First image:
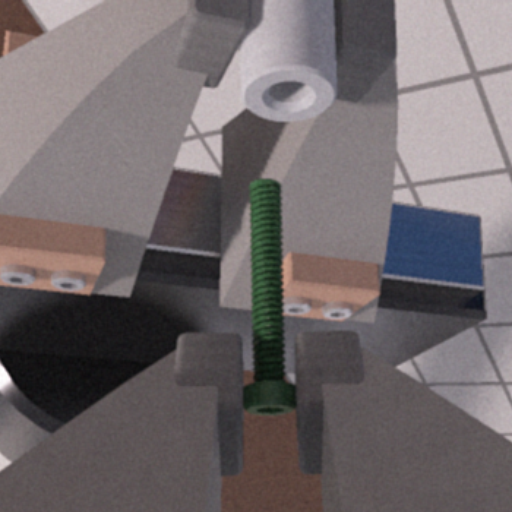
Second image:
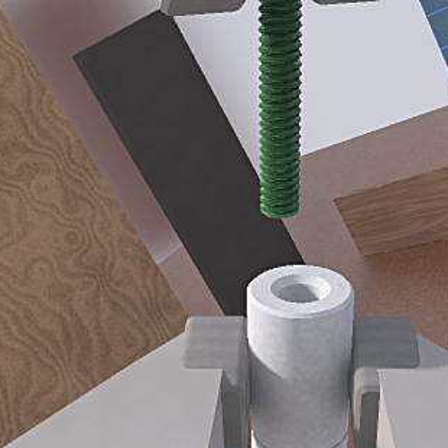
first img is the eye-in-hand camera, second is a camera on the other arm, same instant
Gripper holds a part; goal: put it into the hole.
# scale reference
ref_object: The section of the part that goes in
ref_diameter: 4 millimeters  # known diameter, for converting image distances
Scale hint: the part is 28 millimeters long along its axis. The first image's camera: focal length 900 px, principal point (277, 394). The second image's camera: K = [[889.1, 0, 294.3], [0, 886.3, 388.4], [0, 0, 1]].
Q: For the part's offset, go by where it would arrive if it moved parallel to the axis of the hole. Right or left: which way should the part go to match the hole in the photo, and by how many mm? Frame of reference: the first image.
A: Right, 3 mm

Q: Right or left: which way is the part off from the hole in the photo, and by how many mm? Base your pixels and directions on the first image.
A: Left, 3 mm

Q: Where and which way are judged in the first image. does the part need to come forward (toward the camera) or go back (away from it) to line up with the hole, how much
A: forward, 2 mm

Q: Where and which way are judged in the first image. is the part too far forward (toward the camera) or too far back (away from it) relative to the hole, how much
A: too far back, 2 mm

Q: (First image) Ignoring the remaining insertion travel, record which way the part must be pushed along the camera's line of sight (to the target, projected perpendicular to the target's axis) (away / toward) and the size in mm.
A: Toward, 2 mm
